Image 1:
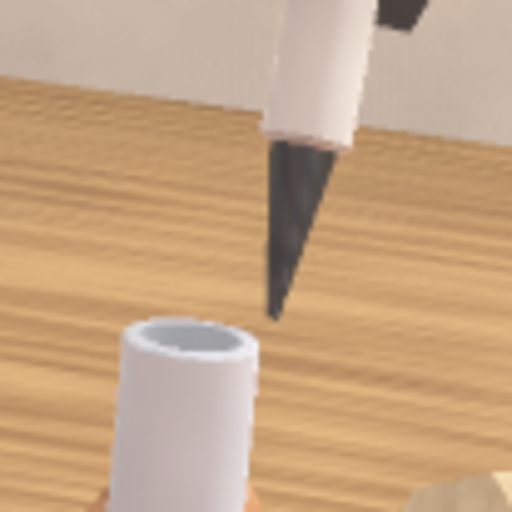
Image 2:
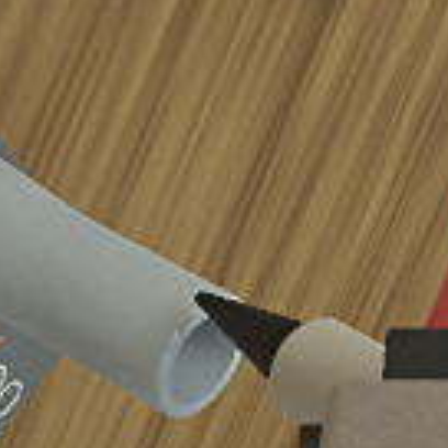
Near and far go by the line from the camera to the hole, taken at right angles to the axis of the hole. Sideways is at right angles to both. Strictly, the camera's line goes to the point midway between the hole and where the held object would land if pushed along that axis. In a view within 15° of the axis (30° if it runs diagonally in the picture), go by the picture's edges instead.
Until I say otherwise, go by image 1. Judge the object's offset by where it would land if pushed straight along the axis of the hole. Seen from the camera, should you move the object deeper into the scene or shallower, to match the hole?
Shallower
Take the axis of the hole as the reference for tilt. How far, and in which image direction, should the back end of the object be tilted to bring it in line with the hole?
5° to the left
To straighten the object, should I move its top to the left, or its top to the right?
Top to the left
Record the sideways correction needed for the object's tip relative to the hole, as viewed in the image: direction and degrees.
Right, 5°
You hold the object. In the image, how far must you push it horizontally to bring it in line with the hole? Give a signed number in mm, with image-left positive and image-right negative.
+10.1 mm
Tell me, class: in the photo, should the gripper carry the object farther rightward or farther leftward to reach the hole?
It should carry it farther leftward.
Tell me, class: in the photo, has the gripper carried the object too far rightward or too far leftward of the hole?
It has carried it too far rightward.
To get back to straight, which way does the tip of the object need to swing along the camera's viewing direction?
Away from the camera
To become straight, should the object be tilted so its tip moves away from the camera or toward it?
It should be tilted so its tip moves away from the camera.
